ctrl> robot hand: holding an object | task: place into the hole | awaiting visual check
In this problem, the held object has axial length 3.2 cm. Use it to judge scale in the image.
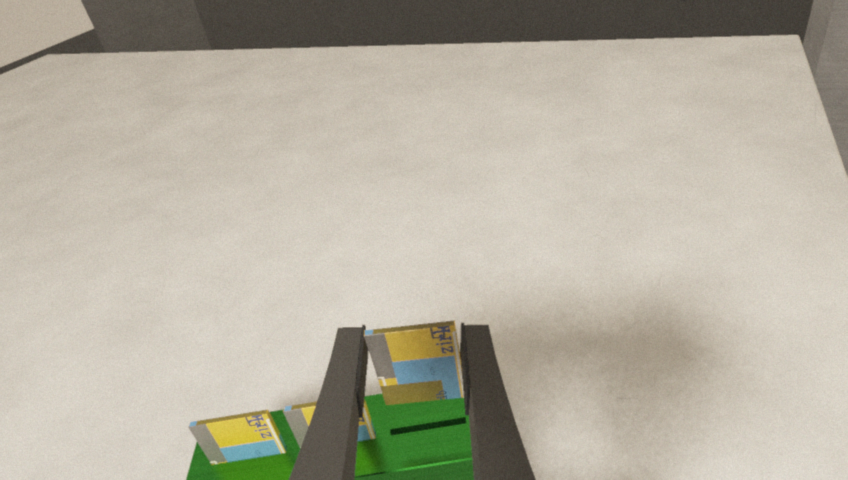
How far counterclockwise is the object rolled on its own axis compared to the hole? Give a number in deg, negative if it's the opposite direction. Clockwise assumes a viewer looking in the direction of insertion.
-4
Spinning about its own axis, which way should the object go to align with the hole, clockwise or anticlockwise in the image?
It should go anticlockwise.
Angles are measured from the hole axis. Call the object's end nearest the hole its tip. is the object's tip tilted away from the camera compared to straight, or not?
yes
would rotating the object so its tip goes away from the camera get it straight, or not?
no
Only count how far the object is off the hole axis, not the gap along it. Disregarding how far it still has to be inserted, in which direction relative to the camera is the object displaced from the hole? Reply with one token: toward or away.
toward
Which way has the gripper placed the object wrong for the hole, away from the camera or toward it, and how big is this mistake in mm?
Toward the camera, 2.3 mm.
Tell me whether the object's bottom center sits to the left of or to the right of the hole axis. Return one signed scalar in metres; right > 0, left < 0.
0.0013
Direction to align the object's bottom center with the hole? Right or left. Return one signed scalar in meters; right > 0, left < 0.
-0.0013
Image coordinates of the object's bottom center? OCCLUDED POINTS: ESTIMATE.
(426, 398)
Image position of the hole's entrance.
(428, 426)
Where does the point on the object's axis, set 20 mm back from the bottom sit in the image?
(416, 356)
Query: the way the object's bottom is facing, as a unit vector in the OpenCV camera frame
[0.14, 0.76, 0.64]
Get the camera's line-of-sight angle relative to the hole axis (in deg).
36
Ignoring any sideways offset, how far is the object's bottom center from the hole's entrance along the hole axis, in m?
0.0163 m
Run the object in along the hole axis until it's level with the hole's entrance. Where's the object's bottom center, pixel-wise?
(433, 431)
